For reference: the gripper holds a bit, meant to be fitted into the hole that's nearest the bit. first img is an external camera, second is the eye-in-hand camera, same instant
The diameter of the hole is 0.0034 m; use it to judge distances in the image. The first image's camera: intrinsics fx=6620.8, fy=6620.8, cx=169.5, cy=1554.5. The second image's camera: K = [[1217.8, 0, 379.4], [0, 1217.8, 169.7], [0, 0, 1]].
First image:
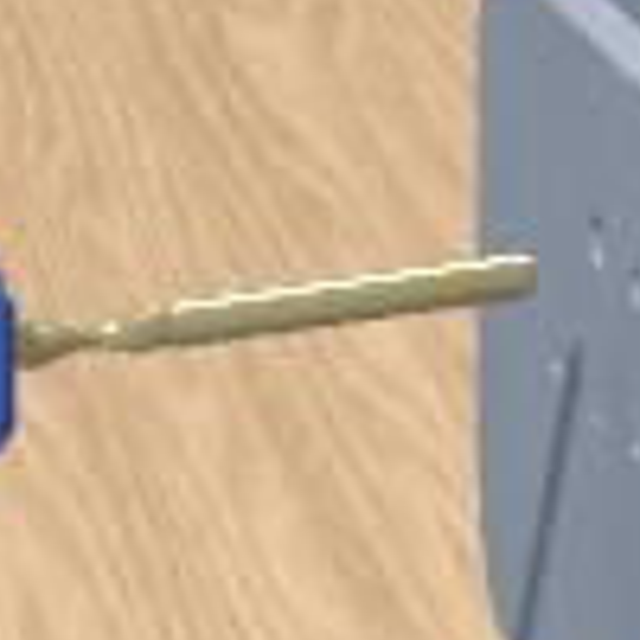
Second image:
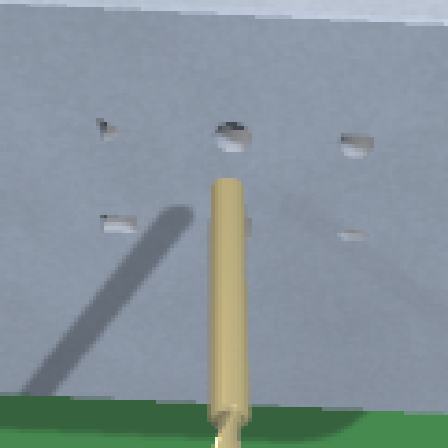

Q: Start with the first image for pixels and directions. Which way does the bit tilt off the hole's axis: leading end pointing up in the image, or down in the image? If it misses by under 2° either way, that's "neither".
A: up

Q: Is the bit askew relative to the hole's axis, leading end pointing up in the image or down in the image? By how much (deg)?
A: up, 4°

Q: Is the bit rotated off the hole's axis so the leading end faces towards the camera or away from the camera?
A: away

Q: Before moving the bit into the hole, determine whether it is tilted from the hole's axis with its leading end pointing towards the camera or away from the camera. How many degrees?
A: away, 6°
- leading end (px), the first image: (528, 274)
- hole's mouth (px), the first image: (596, 239)
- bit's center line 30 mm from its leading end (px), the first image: (99, 336)
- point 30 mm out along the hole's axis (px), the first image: (155, 273)
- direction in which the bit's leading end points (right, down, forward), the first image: [0.95, -0.18, 0.25]
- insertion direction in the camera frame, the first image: [0.98, -0.10, 0.16]
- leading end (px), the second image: (227, 188)
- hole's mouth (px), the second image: (232, 137)
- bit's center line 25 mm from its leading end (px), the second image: (229, 416)
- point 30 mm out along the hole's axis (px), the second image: (185, 394)
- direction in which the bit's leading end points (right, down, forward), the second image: [-0.10, -0.66, 0.75]
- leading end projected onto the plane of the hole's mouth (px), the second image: (233, 154)
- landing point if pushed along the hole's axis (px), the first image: (596, 269)
